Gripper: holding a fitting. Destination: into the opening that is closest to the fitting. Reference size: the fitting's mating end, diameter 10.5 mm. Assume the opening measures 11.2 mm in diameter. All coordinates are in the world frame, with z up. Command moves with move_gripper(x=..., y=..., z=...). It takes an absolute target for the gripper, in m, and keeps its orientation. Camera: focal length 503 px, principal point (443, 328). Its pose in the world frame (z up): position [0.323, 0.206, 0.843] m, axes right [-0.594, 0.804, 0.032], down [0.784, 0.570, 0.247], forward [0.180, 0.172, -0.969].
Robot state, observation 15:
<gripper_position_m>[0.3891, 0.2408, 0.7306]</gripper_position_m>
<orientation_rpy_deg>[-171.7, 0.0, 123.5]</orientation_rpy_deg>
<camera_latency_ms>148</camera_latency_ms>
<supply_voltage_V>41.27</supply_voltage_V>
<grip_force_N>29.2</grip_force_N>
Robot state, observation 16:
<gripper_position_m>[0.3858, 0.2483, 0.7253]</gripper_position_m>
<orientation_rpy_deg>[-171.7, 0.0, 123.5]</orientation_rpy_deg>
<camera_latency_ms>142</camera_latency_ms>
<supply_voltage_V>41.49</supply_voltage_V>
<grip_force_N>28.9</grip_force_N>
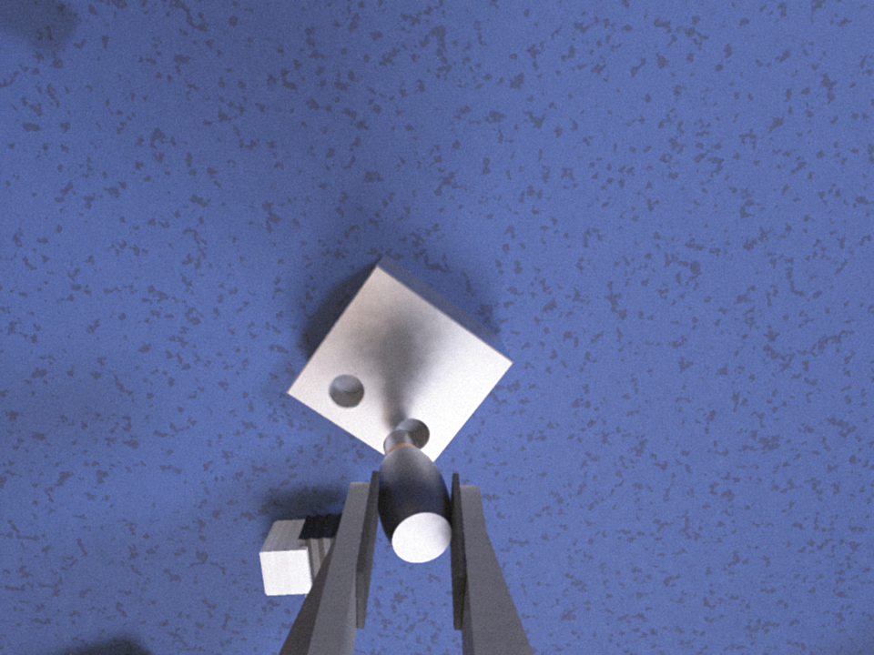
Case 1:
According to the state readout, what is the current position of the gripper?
[0.3858, 0.2483, 0.7253]
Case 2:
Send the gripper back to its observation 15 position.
move_gripper(x=0.3891, y=0.2408, z=0.7306)
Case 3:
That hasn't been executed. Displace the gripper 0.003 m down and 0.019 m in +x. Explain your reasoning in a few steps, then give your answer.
Now at [0.3858, 0.2483, 0.7253]
Move by [0.0190, 0.0000, -0.0030]
x: 0.3858 + 0.0190 = 0.4048
y: 0.2483 + 0.0000 = 0.2483
z: 0.7253 - 0.0030 = 0.7223
Answer: move_gripper(x=0.4048, y=0.2483, z=0.7223)
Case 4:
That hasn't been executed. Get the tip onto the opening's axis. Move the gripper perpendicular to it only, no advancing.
move_gripper(x=0.3836, y=0.2517, z=0.7253)
